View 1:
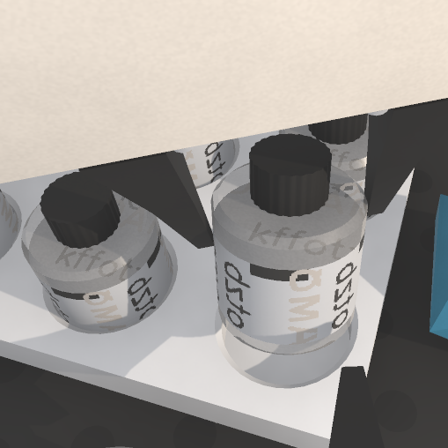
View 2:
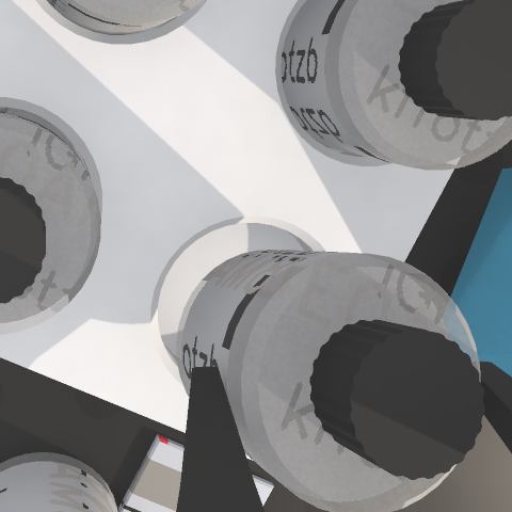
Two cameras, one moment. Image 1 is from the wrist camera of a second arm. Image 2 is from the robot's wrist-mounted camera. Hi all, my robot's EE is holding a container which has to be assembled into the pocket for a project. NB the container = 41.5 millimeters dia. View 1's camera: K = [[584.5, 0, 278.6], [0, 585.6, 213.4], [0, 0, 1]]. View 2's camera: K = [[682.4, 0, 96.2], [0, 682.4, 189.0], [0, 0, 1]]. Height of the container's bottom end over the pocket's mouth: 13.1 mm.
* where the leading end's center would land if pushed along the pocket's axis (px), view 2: (248, 323)

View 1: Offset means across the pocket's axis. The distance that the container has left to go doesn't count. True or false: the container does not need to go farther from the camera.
False

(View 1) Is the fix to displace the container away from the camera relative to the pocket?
Yes
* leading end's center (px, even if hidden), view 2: (265, 344)

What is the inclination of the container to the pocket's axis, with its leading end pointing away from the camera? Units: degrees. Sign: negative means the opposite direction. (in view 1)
-14

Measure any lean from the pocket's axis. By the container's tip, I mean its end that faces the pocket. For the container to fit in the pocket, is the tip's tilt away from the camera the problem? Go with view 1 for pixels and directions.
No
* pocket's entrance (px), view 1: (286, 319)
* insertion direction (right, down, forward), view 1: [0.03, 0.64, 0.77]
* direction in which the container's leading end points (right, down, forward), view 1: [-0.01, 0.80, 0.60]
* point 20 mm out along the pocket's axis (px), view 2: (277, 345)
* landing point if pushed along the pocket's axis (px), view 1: (287, 326)
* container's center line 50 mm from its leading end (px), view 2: (402, 397)

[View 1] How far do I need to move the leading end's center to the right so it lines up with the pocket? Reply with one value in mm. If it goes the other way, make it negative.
-0.3
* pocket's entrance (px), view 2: (248, 313)

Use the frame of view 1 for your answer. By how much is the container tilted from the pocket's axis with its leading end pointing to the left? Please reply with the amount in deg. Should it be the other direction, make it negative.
3

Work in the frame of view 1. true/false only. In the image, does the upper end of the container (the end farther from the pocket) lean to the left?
false
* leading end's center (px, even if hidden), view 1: (286, 305)
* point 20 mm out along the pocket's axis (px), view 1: (284, 286)
